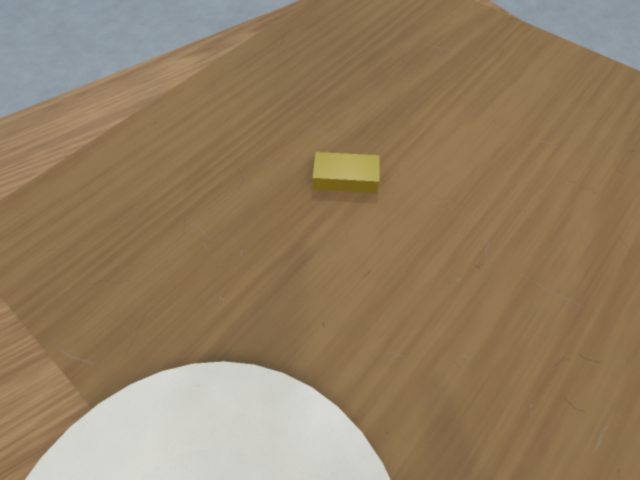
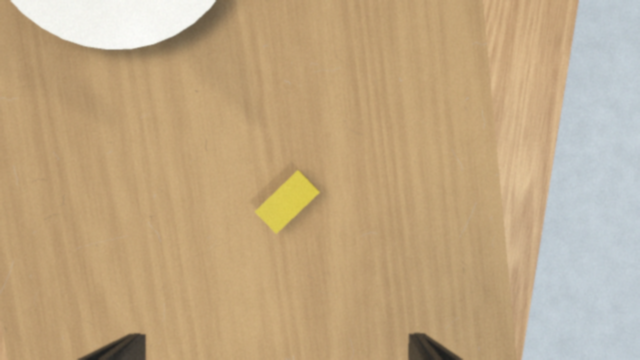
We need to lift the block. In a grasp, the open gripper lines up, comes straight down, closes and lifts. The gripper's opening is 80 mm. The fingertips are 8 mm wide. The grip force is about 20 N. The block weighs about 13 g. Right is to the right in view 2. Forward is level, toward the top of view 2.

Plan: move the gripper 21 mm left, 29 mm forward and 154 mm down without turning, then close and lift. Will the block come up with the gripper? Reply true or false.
true

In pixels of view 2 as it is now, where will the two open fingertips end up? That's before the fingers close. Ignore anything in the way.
[222, 198] and [322, 199]

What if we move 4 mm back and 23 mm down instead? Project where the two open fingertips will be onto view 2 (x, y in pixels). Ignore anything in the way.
[178, 320] and [389, 320]

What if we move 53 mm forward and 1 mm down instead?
[144, 171] and [408, 174]

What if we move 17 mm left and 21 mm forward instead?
[88, 278] and [354, 279]

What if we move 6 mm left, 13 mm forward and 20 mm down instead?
[158, 280] and [376, 281]

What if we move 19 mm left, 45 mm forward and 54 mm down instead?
[164, 187] and [334, 189]

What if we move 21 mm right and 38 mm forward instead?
[212, 221] and [475, 223]
